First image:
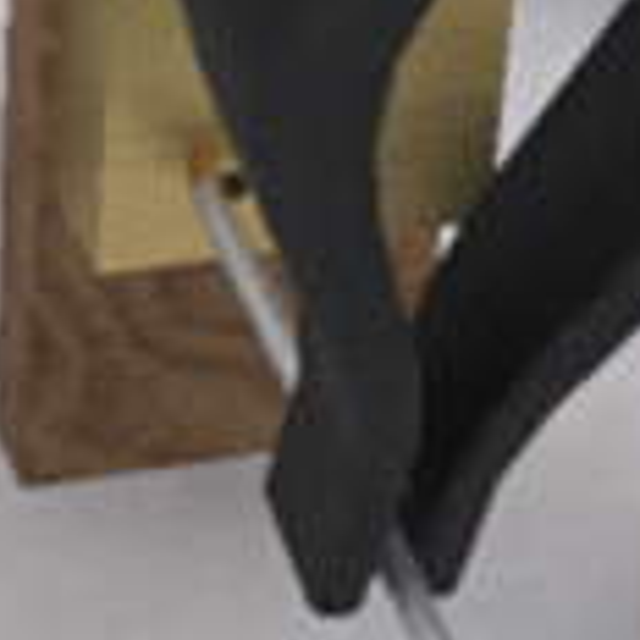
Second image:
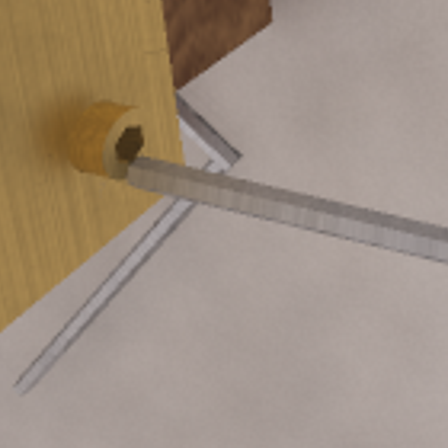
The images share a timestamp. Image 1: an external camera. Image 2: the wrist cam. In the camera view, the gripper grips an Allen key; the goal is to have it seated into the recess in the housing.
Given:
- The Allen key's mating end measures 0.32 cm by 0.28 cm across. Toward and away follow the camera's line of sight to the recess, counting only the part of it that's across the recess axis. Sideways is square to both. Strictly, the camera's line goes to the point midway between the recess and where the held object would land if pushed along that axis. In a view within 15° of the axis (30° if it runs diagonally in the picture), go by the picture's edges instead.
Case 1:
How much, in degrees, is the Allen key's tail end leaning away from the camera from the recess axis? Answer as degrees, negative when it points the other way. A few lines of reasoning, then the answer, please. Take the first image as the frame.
If it were straight, the Allen key would be seen about 38° from end-on
It's seen about 39° from end-on
Its tail end leans 39 - 38 = 1° further from the camera, so its tip points nearer to the camera
Answer: 1

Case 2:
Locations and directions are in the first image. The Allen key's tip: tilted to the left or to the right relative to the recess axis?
right

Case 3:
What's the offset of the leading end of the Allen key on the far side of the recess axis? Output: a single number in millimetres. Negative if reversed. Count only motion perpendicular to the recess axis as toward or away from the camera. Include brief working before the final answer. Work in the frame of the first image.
The first image: tip at [205, 190], recess at [233, 186]
The second image: tip at [135, 170], recess at [129, 144]
Let g be the gap along the axis, d the offset away from the first image's camera, and s the offset to the right in the first image
s ≈ -2.6 mm
In the first image it looks -1.1 mm out along the axis: 0.62 g + 0.79 d = -1.1
In the second image it looks 2.3 mm across the axis (down is positive): -0.94 d - 0.34 s = 2.3
Solving: g = 0.1 mm, d = -1.5 mm
Answer: -1.5

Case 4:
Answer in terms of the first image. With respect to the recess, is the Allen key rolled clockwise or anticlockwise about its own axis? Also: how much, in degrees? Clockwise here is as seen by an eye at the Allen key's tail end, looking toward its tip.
Hard to tell from this view: somewhere between 46° clockwise and 13° clockwise. I'd look again from closer, or from another side.
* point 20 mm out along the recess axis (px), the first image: [304, 302]
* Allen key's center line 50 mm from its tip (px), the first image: [373, 523]
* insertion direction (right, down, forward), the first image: [-0.29, -0.45, 0.84]
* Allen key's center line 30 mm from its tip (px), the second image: [417, 238]
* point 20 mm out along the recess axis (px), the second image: [310, 185]
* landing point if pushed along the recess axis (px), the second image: [133, 170]
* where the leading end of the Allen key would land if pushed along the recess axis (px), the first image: [204, 189]
